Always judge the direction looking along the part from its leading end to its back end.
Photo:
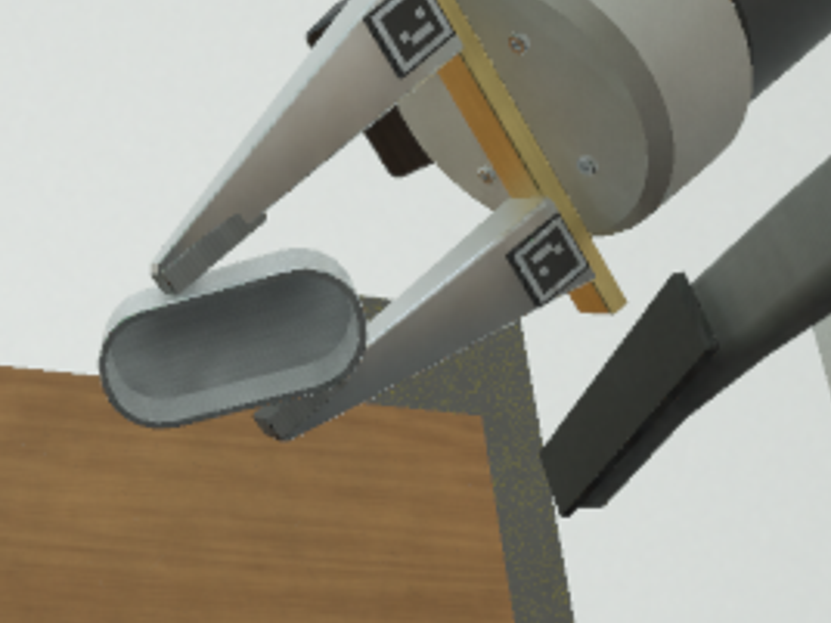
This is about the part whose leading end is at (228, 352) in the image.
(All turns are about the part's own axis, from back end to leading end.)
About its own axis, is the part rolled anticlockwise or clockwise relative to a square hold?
Clockwise
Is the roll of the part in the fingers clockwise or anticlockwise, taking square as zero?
Clockwise
